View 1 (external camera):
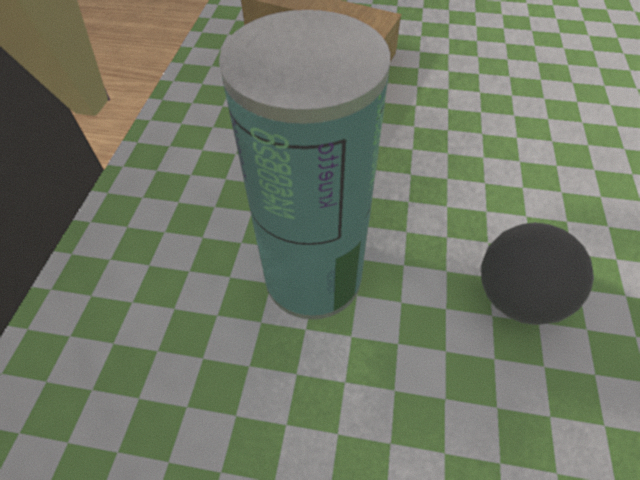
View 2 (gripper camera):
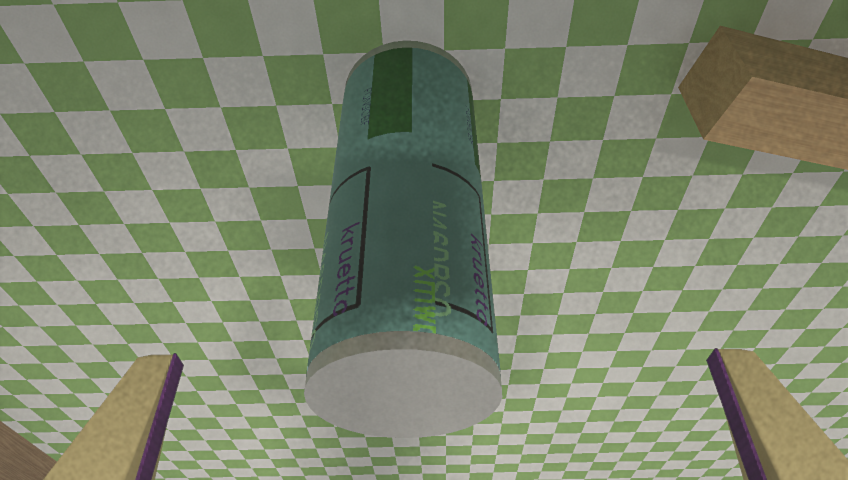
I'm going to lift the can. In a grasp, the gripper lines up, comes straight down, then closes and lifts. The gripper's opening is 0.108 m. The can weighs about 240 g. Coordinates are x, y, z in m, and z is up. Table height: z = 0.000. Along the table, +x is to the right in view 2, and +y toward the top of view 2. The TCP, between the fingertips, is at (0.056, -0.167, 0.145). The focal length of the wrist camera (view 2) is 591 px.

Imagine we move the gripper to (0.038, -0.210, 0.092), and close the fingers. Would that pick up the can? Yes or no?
Yes
